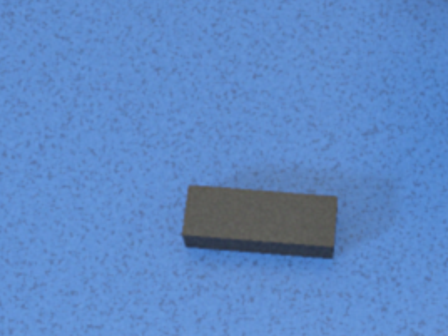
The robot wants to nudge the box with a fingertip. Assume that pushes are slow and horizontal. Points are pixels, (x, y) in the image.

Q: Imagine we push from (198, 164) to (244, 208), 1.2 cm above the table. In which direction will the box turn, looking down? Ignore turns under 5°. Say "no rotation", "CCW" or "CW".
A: CCW
